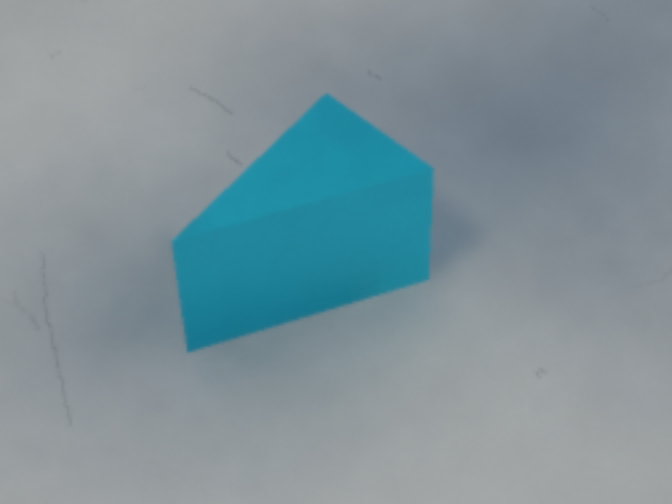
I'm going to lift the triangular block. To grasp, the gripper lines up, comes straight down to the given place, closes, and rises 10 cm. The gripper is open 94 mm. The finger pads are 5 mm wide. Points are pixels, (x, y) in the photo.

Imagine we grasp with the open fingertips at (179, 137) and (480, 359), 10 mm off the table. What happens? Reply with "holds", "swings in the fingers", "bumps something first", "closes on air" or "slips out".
holds
